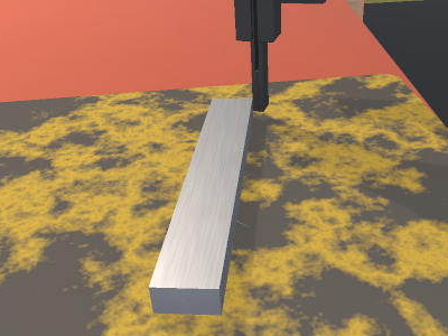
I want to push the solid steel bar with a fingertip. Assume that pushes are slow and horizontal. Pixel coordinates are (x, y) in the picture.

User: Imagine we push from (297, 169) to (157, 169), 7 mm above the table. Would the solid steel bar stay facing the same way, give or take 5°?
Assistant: No.
